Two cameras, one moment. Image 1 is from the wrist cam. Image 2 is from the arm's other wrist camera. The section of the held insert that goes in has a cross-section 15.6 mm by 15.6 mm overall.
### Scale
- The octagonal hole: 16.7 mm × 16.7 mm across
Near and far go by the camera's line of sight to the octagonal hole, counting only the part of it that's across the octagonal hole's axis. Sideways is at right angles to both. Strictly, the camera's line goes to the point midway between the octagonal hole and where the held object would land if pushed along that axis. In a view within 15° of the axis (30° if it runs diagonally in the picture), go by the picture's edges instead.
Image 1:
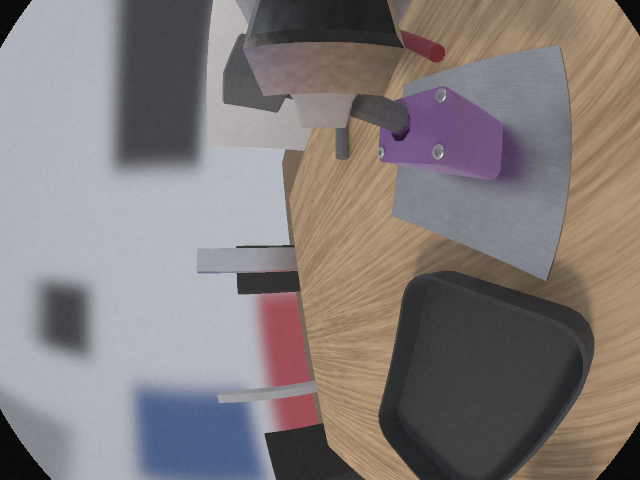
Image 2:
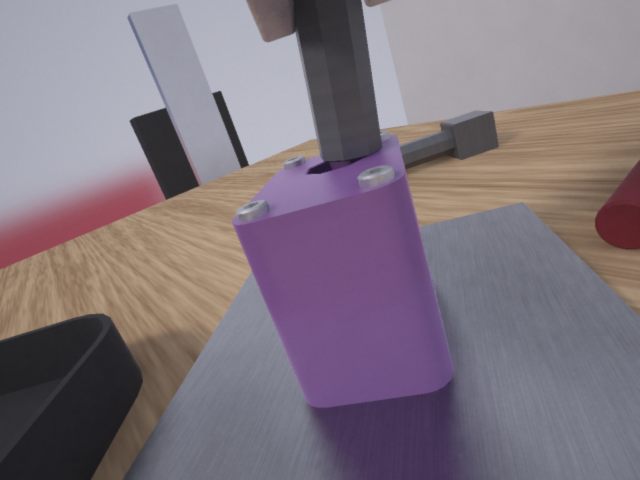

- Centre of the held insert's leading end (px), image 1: (398, 118)
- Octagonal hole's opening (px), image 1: (400, 126)
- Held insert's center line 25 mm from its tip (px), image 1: (359, 102)
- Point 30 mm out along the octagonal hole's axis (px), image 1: (350, 113)
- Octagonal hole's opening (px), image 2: (337, 162)
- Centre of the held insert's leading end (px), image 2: (350, 153)
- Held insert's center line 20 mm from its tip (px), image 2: (337, 73)
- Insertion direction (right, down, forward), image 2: [0.31, 0.89, 0.34]
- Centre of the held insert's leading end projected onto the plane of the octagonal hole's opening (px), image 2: (352, 157)
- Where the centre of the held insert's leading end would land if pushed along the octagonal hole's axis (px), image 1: (400, 119)
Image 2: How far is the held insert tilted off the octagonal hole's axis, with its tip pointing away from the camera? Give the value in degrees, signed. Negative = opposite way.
+2
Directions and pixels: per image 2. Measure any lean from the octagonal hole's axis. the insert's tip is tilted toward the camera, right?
no
